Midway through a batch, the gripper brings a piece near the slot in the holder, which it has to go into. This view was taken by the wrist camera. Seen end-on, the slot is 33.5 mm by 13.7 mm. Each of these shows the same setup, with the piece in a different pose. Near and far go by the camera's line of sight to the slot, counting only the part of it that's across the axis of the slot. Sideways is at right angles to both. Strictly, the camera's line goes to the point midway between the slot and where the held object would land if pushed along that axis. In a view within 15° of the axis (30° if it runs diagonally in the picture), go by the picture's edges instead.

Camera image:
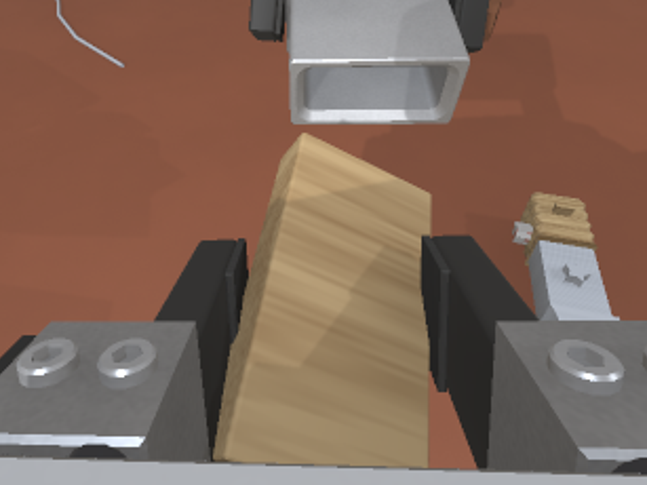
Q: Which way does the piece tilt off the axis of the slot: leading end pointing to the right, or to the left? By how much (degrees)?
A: 10° right
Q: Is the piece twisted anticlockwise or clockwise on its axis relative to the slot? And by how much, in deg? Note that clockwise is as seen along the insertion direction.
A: 27° clockwise
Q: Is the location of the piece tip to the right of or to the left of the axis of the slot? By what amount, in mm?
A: 6.3 mm left
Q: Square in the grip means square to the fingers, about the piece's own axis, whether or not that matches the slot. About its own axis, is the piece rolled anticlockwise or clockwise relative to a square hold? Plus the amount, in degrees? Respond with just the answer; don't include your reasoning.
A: 30° clockwise

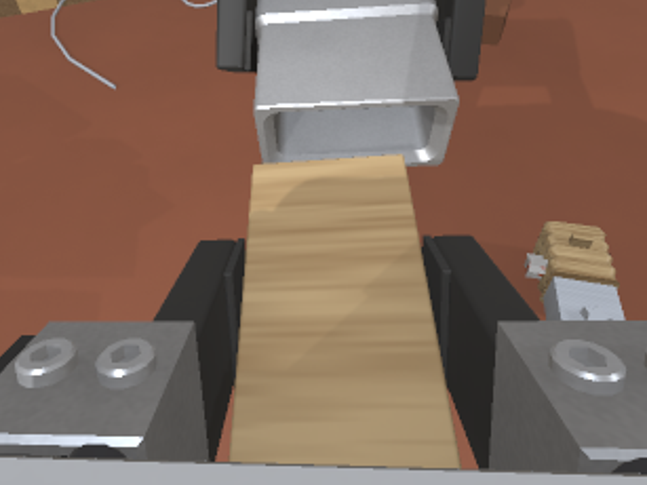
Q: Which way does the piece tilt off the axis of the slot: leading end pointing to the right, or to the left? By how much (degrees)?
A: 0°
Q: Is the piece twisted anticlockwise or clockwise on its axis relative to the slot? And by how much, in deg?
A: 3° anticlockwise
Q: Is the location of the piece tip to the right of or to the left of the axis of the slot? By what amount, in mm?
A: 5.8 mm left
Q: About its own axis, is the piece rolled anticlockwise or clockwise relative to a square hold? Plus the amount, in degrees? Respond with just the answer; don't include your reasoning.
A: 3° anticlockwise

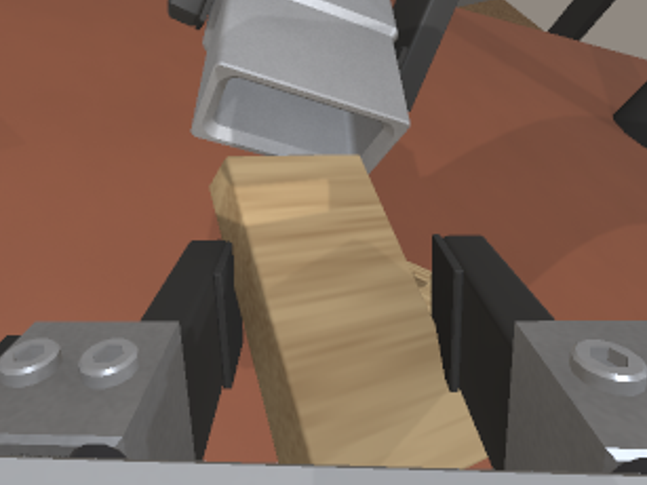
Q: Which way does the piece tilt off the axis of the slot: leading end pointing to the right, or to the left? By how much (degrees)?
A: 18° left
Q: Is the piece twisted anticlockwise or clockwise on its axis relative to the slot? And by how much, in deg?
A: 2° clockwise
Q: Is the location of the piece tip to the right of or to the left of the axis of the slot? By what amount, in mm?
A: 2.3 mm left
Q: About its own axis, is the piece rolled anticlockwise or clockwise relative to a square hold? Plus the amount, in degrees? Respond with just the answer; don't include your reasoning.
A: 30° clockwise

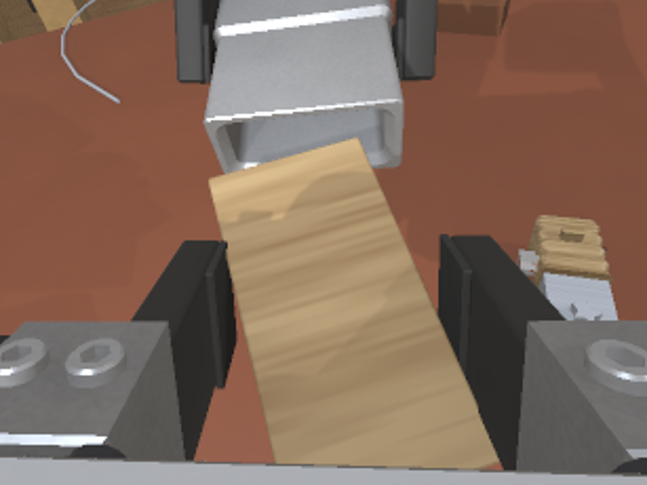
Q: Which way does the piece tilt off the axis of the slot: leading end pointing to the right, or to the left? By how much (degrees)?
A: 17° left
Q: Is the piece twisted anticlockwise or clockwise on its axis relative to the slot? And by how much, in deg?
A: 5° clockwise
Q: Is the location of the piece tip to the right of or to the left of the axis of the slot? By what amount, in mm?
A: 4.3 mm left
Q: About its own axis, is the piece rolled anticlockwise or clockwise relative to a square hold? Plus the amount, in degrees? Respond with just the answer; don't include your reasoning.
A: 2° clockwise

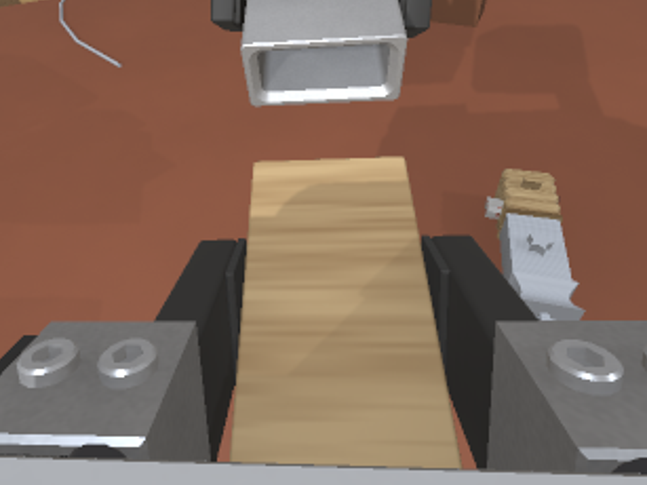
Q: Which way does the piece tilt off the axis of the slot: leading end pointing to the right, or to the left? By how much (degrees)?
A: 0°
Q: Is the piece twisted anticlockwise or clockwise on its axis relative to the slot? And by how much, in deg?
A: 0°
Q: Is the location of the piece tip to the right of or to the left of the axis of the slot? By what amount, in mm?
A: 0.0 mm
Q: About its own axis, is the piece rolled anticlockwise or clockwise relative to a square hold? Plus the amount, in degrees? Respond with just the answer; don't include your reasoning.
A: 0°

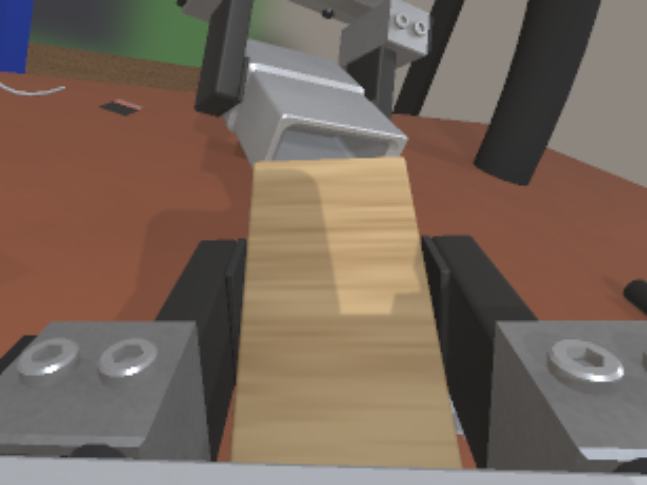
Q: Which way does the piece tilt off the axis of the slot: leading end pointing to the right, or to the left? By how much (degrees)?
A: 24° right
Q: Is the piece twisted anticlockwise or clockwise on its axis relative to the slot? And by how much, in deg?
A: 28° anticlockwise
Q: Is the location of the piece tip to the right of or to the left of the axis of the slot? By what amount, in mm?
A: 3.7 mm left
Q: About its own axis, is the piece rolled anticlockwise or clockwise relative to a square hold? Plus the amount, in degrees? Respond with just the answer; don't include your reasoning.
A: 0°

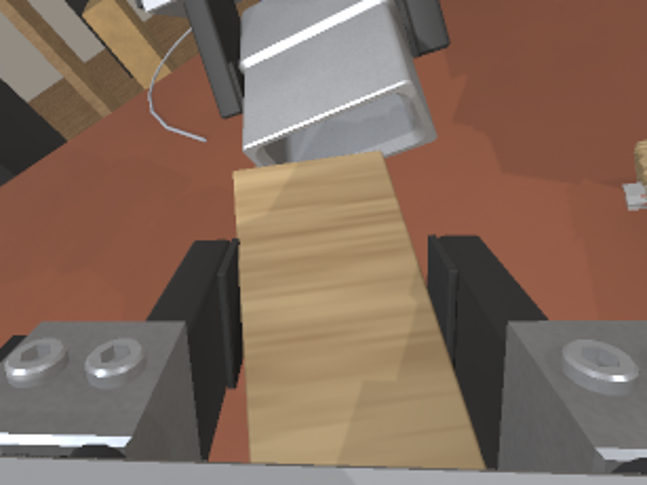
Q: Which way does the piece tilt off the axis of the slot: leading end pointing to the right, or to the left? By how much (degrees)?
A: 5° left
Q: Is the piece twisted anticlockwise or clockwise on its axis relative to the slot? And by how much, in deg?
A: 25° clockwise
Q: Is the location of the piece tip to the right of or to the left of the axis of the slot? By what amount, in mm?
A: 7.5 mm left
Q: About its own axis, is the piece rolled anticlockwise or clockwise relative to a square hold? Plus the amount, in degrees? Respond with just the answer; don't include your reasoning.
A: 0°

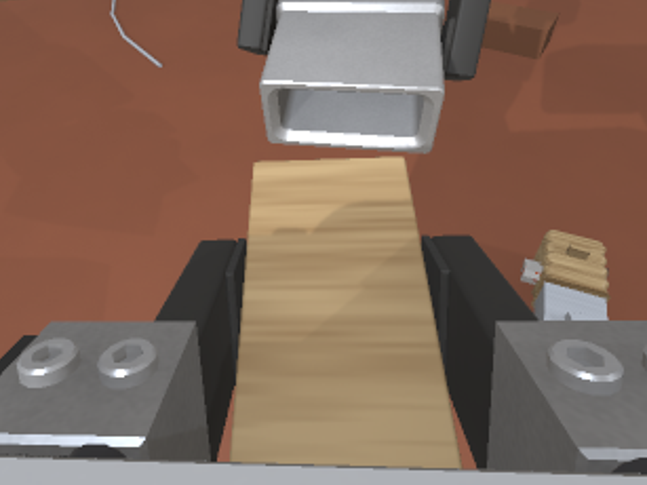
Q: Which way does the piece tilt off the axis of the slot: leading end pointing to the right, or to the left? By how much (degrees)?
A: 8° left
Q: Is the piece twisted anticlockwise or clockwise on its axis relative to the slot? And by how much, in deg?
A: 0°
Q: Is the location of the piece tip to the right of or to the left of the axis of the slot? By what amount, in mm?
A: 2.7 mm left
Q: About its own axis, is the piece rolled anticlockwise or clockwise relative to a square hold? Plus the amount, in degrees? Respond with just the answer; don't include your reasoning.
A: 0°
